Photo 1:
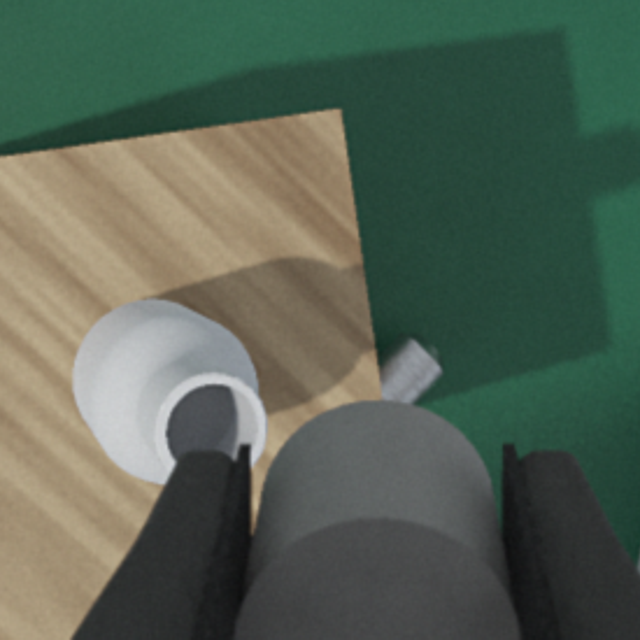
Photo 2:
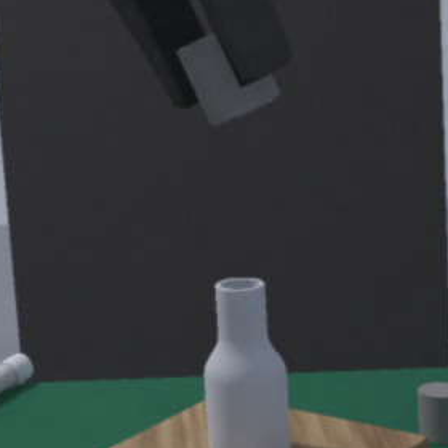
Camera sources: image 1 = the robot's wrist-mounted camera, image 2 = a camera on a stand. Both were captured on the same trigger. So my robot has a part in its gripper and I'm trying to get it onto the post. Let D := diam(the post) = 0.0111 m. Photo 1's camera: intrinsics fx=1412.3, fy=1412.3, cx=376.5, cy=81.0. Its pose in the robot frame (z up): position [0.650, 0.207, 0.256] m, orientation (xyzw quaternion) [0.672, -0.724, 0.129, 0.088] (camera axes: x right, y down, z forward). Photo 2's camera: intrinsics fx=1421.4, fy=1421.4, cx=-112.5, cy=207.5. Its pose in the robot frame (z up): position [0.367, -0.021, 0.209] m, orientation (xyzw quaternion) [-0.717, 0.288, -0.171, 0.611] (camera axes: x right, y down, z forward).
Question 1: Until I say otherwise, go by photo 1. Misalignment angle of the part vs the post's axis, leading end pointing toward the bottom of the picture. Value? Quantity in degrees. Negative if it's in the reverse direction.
-12

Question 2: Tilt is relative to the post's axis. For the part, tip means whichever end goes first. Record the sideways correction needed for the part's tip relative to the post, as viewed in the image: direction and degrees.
Left, 17°

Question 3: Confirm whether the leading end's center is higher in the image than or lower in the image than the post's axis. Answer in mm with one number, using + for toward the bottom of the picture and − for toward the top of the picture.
-1.0

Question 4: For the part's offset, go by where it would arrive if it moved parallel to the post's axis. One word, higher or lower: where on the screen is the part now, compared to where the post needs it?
higher

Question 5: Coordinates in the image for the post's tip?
(212, 430)

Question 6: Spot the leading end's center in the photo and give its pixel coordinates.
(377, 510)

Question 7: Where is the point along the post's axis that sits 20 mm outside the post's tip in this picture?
(257, 470)

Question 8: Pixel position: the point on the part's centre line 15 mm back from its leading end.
(377, 622)

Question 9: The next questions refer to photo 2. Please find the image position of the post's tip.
(239, 284)

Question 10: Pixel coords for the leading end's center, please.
(245, 109)

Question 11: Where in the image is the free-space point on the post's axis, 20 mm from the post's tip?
(234, 199)

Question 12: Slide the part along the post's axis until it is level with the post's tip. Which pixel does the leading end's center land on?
(255, 285)

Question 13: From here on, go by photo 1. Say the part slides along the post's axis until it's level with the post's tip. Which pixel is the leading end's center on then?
(251, 417)
